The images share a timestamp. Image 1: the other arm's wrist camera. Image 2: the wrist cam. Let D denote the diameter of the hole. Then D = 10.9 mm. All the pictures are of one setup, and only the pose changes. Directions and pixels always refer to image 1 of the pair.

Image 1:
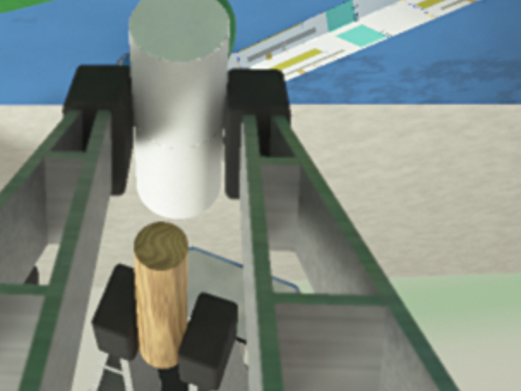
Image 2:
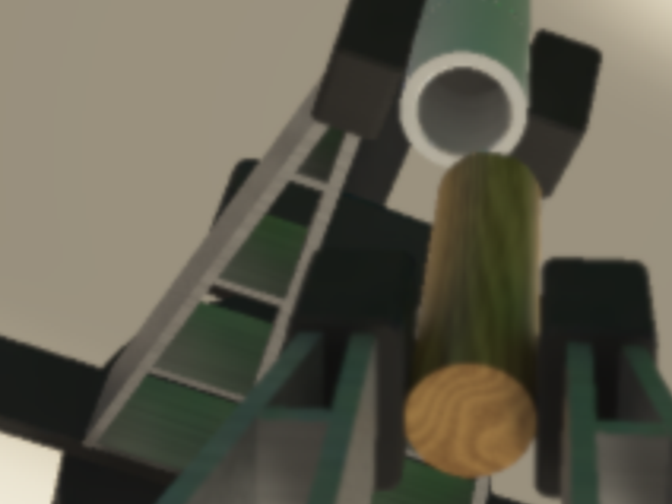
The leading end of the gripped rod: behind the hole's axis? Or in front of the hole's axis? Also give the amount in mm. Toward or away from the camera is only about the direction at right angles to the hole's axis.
behind, 1.8 mm

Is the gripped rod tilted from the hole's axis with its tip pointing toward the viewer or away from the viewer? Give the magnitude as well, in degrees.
0.0°

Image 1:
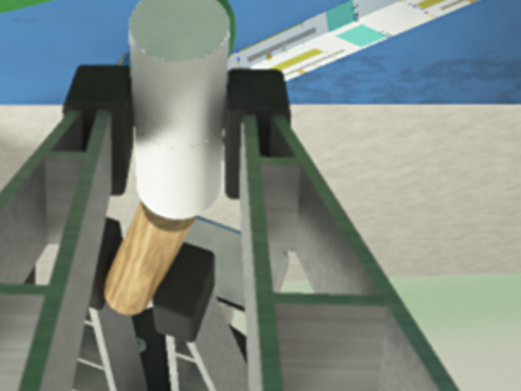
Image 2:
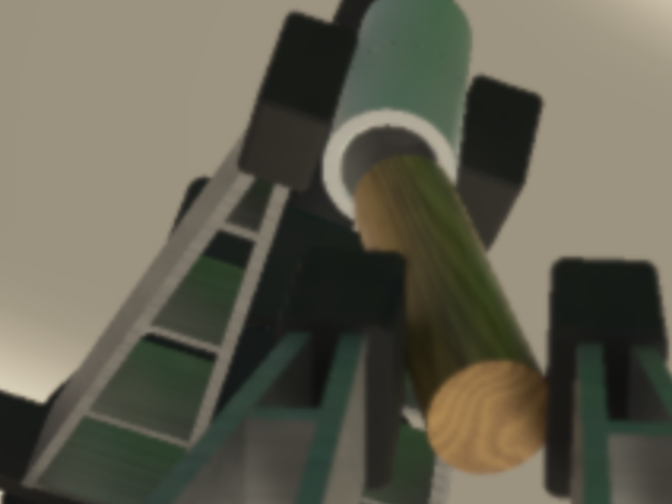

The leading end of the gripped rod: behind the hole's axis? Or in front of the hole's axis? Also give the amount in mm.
behind, 3.0 mm

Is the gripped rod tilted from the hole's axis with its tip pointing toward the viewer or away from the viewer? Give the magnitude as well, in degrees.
toward, 6.6°

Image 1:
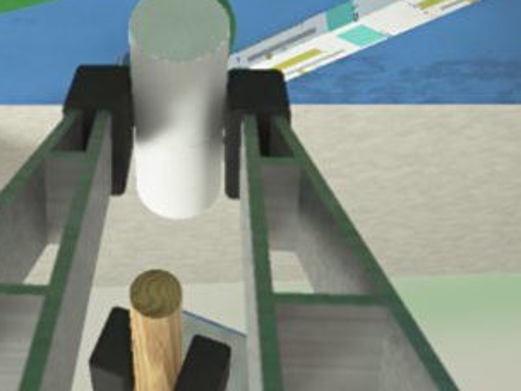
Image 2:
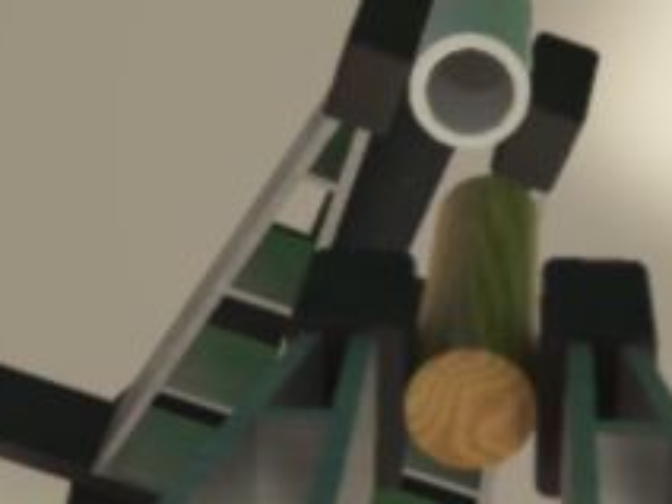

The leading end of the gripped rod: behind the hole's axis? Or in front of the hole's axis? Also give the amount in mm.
in front, 1.7 mm

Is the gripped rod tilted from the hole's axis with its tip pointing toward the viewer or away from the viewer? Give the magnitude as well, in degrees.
0.0°

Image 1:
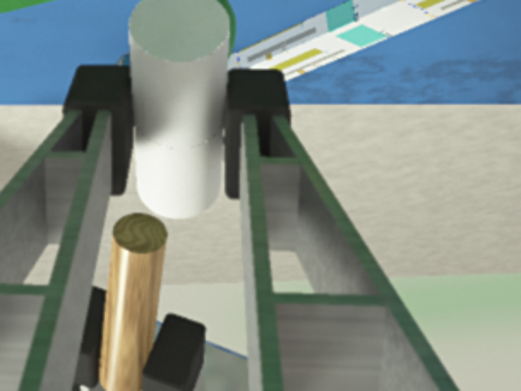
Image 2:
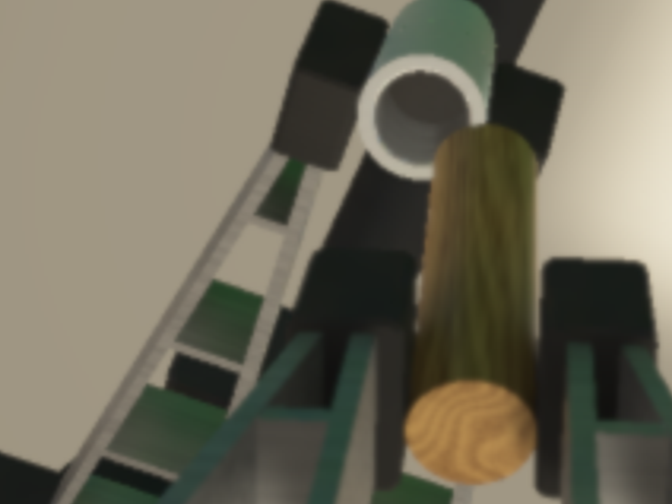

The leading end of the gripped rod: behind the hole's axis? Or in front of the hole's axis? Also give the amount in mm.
behind, 3.2 mm

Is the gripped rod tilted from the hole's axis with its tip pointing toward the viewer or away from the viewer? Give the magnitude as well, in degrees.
away, 13.4°

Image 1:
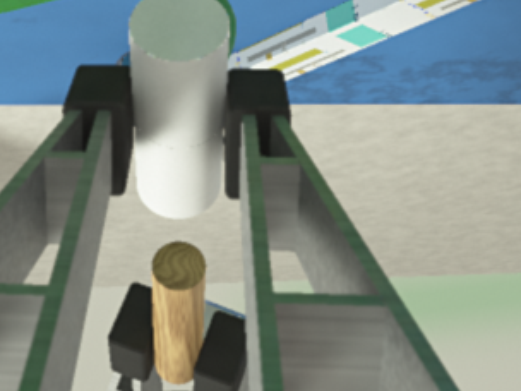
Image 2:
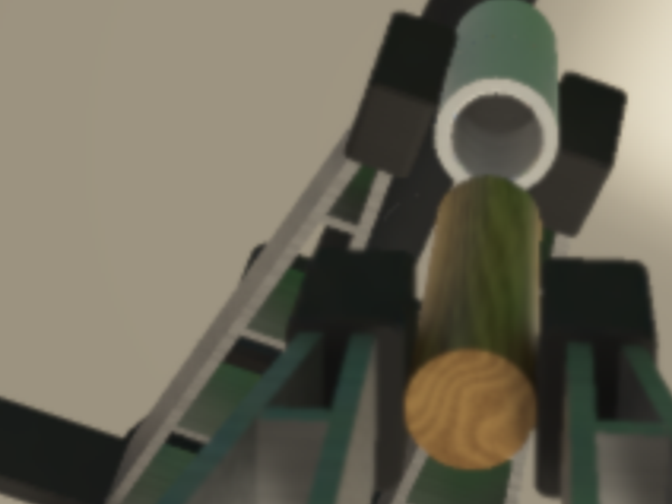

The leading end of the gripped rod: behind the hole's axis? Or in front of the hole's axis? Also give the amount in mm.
0.0 mm

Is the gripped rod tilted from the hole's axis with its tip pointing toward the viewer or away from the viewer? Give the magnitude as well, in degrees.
0.0°

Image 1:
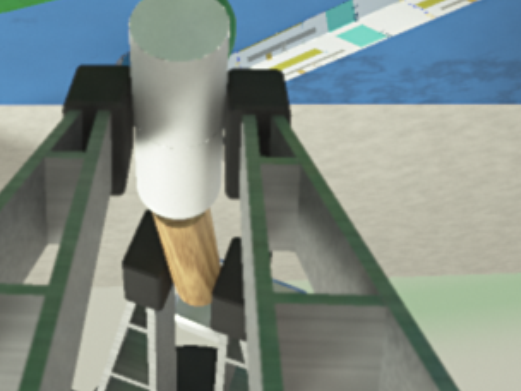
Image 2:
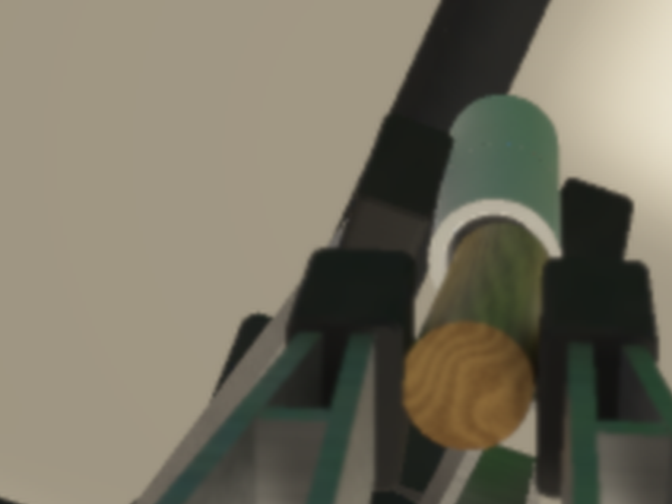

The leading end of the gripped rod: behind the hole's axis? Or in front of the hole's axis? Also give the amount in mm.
behind, 3.6 mm

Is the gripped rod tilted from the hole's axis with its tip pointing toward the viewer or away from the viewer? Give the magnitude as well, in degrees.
toward, 8.5°
